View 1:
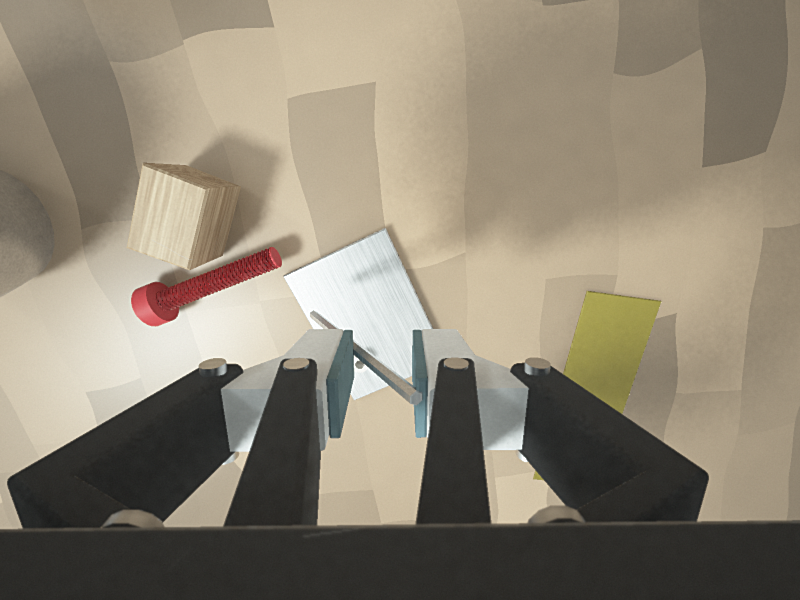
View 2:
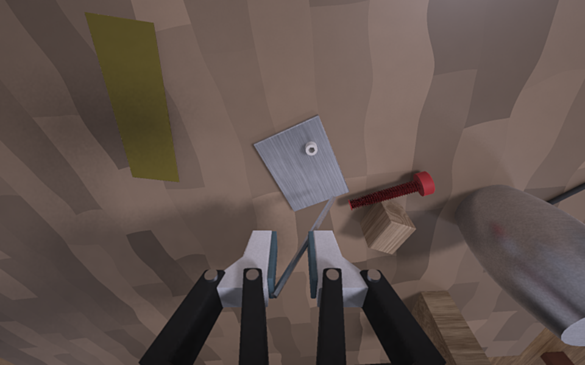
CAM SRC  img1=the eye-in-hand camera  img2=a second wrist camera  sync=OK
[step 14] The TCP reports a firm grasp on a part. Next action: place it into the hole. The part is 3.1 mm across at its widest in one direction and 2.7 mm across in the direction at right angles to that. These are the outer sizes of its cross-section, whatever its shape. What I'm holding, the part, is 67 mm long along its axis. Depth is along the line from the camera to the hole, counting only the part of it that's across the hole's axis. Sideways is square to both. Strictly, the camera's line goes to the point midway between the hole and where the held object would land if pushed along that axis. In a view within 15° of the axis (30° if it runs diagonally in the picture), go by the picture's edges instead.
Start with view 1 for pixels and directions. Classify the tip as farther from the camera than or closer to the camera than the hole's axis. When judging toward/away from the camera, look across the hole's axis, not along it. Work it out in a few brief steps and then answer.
View 1: tip at (313, 314), hole at (359, 364)
View 2: tip at (333, 197), hole at (311, 150)
Let g be the gap along the axis, d the offset away from view 1's camera, and s the offset to the right in view 1
s ≈ -21.5 mm
In view 1 it looks -13.2 mm out along the axis: 0.46 g + 0.88 d + 0.14 s = -13.2
In view 2 it looks 29.8 mm out along the axis: 0.43 g - 0.76 d - 0.48 s = 29.8
Solving: g = 12.9 mm, d = -18.3 mm
Final answer: Closer
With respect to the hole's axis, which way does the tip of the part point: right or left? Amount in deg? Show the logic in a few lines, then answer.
Tip at (313, 314)
50 mm back along its center line: (378, 367)
If it were straight, that would be at (262, 394)
The difference has a component of 98.6 px right
At about 4.69 px/mm, that's 98.6 / 4.69 = 21.0 mm
Its back end leans asin(21.0 / 50) = 25° that way, so its tip points left
Final answer: 25 degrees left
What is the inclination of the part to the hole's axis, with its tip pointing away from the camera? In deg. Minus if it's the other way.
15
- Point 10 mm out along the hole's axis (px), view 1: (356, 377)
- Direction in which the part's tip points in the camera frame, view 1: [-0.49, -0.20, 0.85]
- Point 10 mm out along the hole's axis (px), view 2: (312, 158)
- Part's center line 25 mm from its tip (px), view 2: (316, 225)
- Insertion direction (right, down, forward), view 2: [0.00, -0.55, 0.84]
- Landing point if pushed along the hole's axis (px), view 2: (330, 185)
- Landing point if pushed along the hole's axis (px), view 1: (320, 302)
